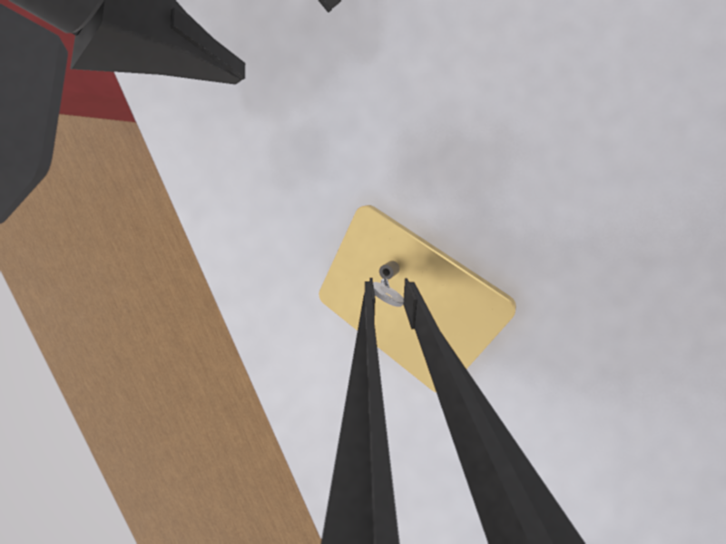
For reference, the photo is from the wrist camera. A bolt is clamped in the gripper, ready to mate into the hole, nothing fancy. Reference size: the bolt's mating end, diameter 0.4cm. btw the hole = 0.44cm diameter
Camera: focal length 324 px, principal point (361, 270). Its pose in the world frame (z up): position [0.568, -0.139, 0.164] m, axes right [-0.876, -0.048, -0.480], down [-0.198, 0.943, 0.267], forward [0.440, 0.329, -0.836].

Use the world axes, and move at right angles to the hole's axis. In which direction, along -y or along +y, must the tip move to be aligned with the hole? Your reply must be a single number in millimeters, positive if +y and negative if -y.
-2.6

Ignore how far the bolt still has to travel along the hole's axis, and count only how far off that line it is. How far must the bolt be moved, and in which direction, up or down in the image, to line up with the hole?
2.7 mm up

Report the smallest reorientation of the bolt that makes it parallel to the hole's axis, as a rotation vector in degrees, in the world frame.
[-1, 29, 0]

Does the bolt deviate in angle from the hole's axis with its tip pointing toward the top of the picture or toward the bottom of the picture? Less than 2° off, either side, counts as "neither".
neither

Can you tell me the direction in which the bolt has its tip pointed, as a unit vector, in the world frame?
[0.49, 0.02, -0.87]

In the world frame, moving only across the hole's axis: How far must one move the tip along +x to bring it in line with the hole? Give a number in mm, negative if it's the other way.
+2.5

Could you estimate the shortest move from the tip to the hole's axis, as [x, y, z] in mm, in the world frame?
[2.5, -2.6, 0.0]

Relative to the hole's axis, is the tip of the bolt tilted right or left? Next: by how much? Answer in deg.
30° left

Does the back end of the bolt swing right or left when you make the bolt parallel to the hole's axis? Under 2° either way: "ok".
Left

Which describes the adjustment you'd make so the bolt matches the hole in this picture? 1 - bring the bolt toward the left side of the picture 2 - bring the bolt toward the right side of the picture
1
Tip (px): (384, 281)
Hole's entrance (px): (386, 272)
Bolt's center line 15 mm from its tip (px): (387, 292)
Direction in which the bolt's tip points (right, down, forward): [-0.01, -0.31, 0.95]
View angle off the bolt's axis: 21°
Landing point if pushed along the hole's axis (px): (390, 277)
